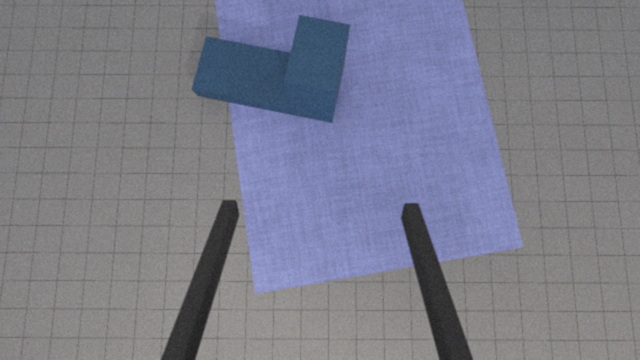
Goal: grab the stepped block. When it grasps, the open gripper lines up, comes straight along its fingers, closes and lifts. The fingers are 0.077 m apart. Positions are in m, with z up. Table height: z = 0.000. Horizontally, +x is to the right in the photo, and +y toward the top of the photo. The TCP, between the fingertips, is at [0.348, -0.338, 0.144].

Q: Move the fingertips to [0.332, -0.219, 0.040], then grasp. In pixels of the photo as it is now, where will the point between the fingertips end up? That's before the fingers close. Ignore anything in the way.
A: [300, 71]

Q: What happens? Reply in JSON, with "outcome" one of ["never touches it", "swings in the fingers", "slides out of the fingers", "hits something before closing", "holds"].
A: {"outcome": "holds"}
